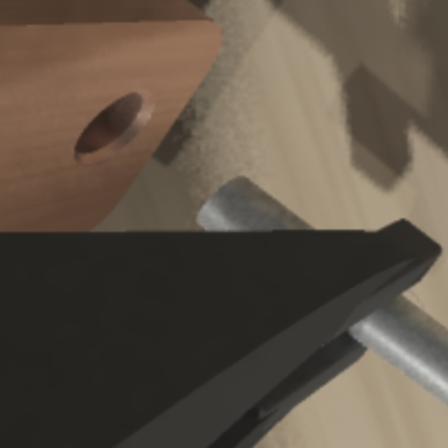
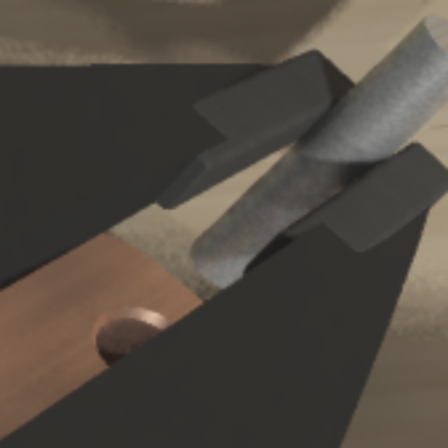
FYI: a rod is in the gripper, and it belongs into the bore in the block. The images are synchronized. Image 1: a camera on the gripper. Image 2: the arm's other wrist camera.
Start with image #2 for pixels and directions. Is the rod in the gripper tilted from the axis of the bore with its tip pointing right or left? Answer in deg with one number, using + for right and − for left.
-1

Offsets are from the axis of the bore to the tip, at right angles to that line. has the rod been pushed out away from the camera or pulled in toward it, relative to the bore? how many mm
pushed out away from the camera, 0.9 mm

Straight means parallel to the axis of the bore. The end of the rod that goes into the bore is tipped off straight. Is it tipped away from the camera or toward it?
toward

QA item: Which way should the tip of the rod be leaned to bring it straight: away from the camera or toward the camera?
The tip should be leaned 2° away from the camera.
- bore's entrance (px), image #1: (115, 127)
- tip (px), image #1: (221, 199)
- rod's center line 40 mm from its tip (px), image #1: (441, 362)
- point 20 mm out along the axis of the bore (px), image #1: (233, 215)
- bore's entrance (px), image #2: (146, 347)
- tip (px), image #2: (224, 264)
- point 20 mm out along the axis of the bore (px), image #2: (237, 255)
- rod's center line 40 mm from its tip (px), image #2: (425, 71)
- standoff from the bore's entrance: 17.1 mm
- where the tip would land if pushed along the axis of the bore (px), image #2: (147, 342)
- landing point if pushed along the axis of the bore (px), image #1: (121, 124)

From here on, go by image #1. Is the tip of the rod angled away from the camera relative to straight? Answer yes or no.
no

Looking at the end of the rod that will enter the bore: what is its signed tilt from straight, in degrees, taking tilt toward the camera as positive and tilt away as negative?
2°
